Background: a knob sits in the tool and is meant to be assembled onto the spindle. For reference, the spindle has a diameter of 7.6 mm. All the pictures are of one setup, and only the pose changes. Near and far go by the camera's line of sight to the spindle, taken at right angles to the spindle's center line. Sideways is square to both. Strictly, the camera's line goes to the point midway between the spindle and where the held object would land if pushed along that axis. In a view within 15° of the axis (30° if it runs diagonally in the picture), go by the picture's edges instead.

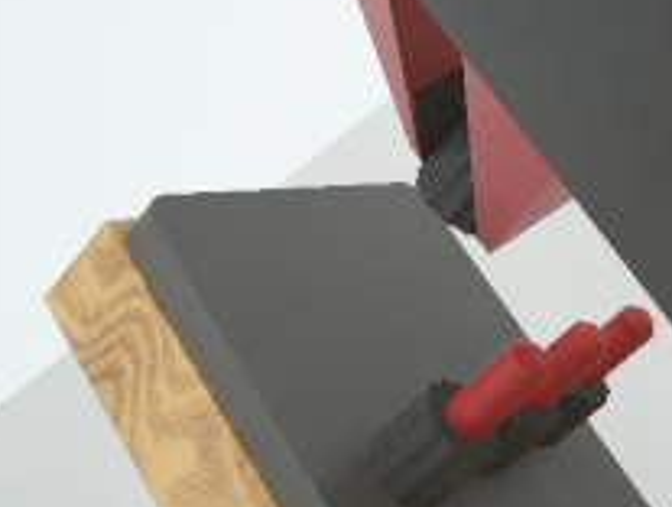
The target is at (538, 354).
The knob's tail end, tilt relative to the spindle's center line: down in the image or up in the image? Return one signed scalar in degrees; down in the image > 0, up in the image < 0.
-3
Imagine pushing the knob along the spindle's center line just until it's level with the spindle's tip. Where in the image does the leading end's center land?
(443, 211)

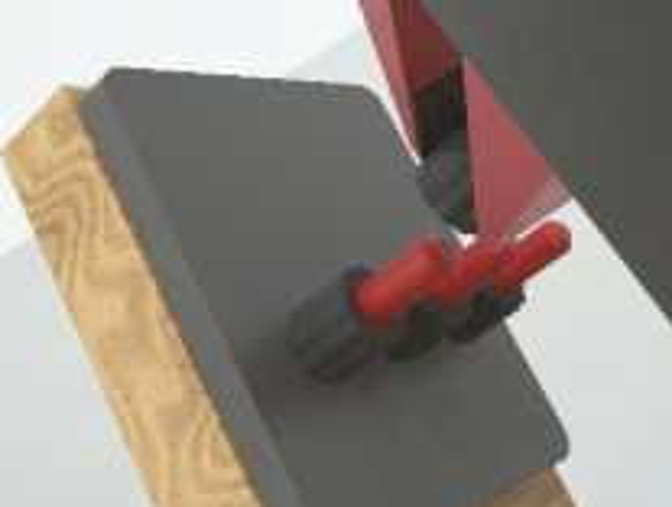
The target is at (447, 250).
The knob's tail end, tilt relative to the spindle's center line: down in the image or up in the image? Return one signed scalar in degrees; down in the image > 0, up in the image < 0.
-7
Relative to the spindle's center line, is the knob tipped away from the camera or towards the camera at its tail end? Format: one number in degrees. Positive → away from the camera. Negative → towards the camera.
+2
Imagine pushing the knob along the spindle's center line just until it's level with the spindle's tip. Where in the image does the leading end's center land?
(424, 221)

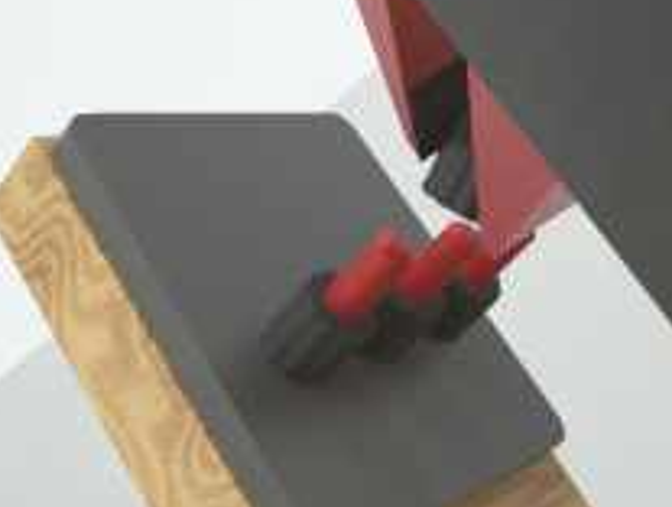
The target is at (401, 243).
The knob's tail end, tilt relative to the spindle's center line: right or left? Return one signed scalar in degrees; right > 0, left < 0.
-16
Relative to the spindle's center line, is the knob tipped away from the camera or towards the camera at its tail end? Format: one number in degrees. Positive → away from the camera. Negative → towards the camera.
+19
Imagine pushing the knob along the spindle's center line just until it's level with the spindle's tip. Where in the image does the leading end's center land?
(400, 274)

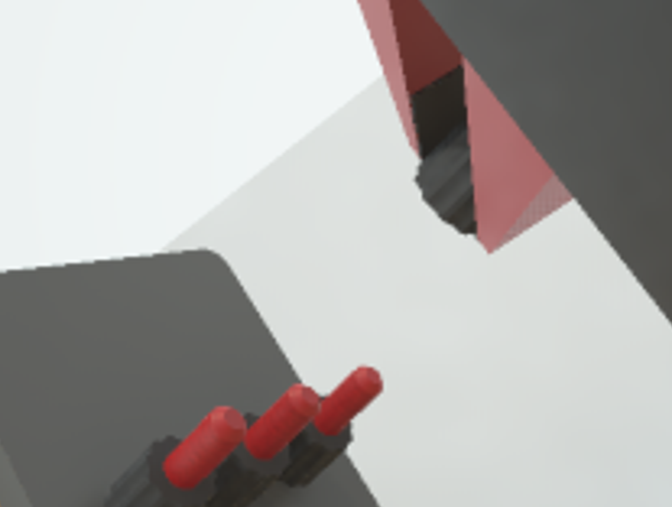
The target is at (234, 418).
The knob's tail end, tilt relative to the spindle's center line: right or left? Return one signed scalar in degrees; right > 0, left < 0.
0
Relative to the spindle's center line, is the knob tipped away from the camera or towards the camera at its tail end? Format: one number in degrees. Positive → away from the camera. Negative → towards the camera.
0
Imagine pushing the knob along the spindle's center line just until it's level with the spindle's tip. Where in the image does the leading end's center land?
(234, 418)

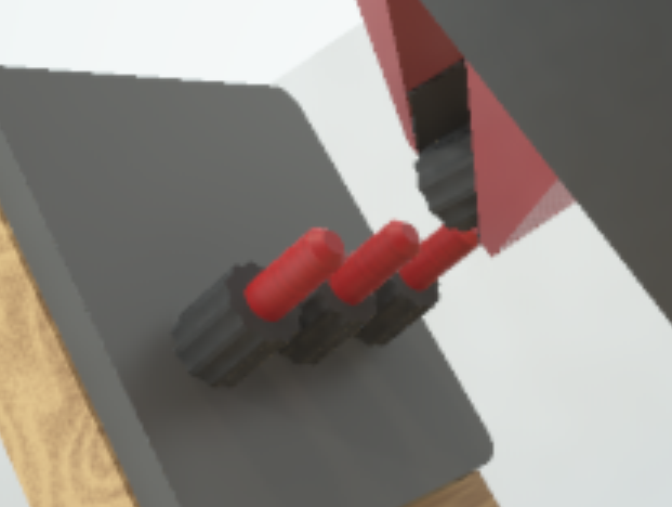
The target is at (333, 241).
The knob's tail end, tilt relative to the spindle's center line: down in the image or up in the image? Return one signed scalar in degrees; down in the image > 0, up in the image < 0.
+11
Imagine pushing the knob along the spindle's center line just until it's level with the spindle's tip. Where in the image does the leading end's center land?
(384, 240)

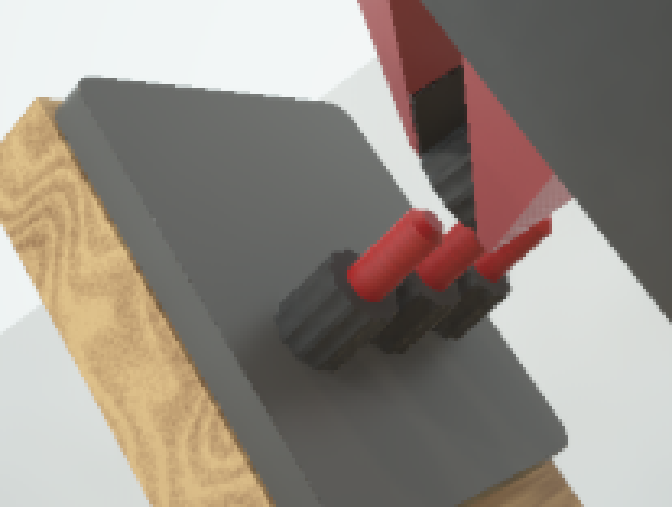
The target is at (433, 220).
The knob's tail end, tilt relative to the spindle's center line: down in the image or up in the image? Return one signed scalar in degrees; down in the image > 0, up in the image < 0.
+6
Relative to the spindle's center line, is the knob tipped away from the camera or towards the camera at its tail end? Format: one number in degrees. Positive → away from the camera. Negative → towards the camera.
+8
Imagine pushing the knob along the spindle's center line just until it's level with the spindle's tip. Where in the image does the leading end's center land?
(421, 221)

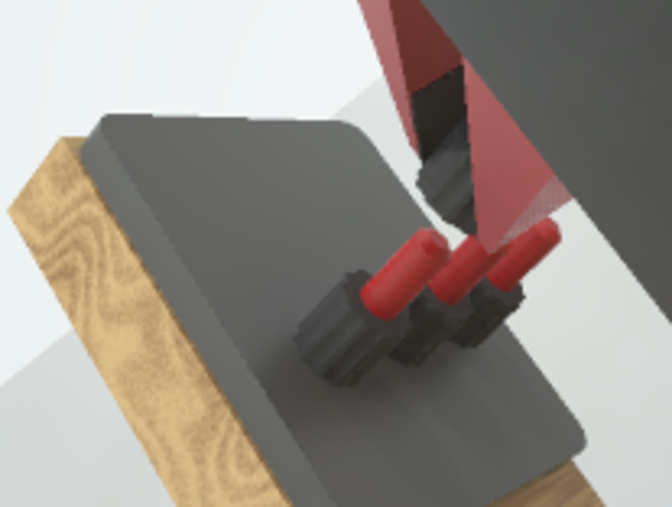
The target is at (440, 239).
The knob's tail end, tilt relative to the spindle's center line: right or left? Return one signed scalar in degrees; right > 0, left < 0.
-2
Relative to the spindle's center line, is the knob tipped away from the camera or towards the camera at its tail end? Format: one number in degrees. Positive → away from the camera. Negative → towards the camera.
+1
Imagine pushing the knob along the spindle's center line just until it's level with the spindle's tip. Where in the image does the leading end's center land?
(412, 246)

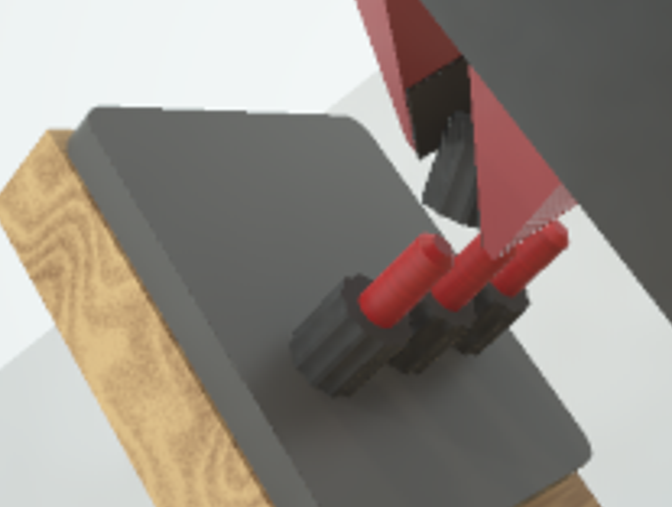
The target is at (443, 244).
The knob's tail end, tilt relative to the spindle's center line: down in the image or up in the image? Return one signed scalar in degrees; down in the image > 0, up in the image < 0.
-25
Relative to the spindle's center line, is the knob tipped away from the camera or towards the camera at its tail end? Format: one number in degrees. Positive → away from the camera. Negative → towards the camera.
+10
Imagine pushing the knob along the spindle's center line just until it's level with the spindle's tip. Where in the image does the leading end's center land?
(436, 242)
